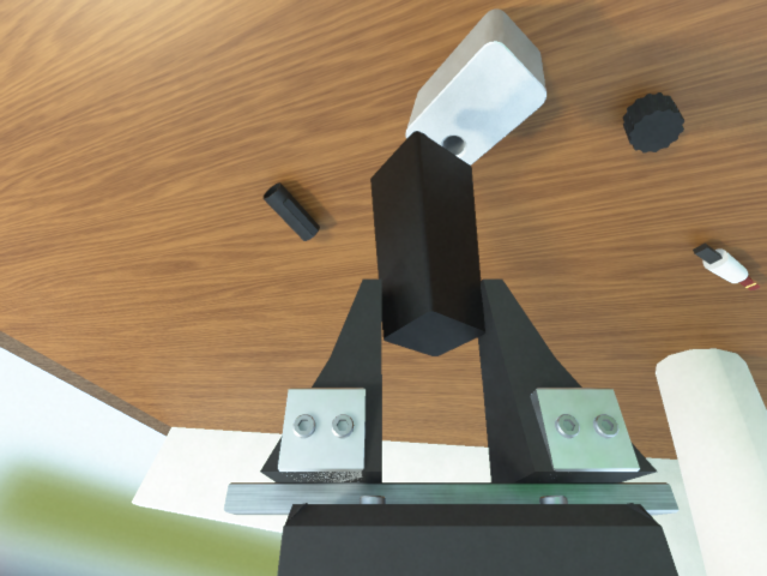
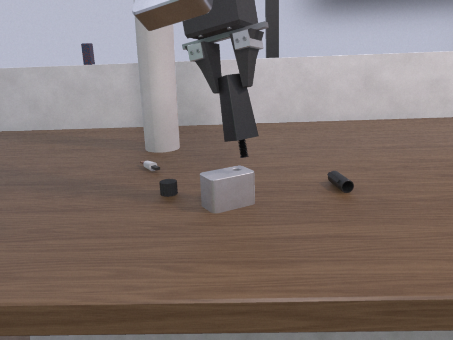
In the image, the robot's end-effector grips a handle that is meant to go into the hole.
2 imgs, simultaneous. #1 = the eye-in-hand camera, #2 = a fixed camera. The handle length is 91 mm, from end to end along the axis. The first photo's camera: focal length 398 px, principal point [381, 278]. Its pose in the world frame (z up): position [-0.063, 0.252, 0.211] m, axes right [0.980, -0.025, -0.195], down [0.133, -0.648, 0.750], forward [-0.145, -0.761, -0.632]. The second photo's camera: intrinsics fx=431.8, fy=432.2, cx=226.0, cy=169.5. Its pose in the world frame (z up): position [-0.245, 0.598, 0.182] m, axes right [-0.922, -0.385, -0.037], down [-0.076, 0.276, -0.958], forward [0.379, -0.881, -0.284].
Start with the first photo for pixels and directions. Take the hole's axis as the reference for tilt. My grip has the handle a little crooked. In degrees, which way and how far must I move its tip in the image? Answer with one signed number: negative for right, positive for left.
-12°
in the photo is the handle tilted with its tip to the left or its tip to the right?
left
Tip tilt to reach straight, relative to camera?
5° away from the camera.
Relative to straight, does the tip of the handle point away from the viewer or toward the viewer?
toward
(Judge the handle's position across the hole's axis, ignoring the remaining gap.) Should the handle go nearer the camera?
No
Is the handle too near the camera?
Yes
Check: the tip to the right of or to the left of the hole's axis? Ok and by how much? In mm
Left, 16.1 mm
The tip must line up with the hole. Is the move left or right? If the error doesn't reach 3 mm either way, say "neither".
Right
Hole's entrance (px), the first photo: [453, 147]
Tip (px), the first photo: [417, 141]
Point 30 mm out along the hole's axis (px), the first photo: [447, 185]
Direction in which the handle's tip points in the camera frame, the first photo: [0.00, -0.83, 0.56]
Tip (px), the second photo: [244, 157]
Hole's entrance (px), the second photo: [236, 169]
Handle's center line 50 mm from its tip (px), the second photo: [236, 112]
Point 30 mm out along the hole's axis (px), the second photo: [235, 144]
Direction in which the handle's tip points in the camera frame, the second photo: [0.17, 0.98, 0.11]
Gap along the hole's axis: 18.7 mm
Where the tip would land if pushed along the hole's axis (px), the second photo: [244, 173]
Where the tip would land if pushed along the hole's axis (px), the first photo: [423, 119]
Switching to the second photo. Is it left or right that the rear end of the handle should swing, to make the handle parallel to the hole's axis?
Right
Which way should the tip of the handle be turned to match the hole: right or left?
Left
